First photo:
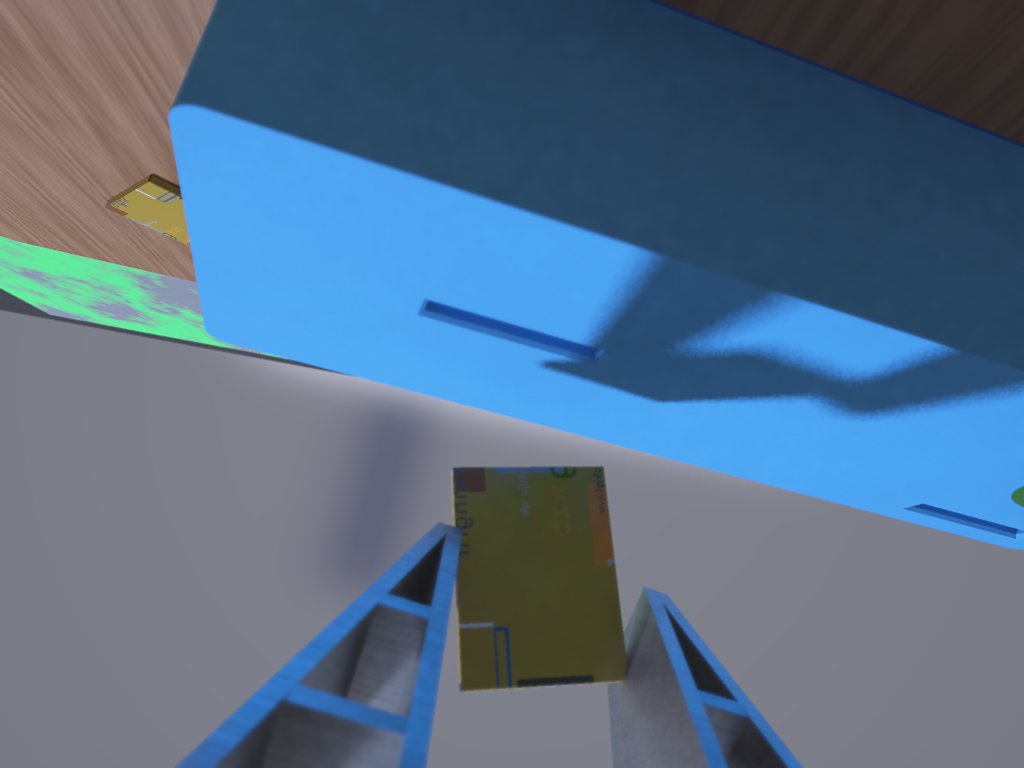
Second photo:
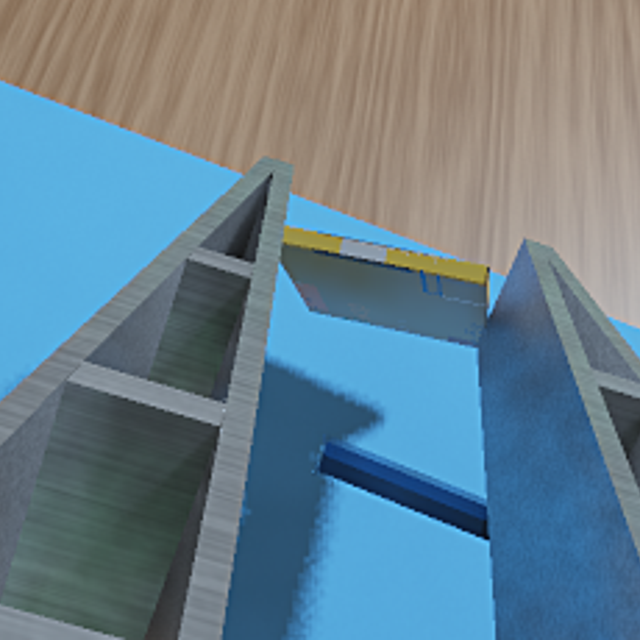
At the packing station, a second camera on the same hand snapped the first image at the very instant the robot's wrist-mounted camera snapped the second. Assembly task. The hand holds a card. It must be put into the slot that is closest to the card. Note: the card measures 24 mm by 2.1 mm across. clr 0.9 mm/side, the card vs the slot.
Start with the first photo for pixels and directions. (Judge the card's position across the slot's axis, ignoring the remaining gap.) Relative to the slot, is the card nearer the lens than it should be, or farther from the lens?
Farther
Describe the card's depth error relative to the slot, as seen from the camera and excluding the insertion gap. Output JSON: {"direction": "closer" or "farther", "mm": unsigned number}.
{"direction": "farther", "mm": 18.5}
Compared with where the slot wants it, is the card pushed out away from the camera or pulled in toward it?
Pushed out
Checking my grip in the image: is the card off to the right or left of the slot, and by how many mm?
Right, 5.5 mm
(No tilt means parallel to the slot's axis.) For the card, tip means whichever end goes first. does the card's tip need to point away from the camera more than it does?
no
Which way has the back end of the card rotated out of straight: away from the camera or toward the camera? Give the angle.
Toward the camera, 2°
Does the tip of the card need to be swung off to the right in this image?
Yes.
